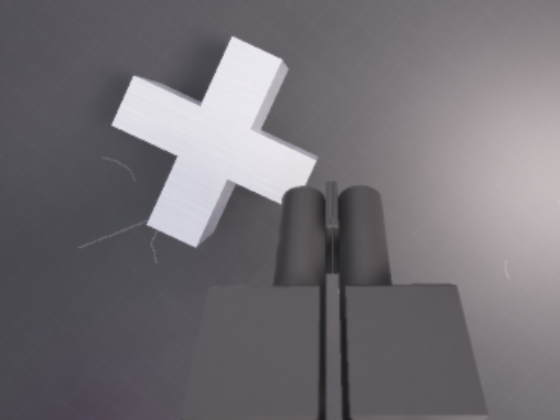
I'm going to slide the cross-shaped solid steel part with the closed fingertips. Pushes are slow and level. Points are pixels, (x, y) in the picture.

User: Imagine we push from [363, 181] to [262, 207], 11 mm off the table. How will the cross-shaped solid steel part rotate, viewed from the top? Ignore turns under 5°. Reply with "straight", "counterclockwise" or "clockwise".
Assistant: clockwise
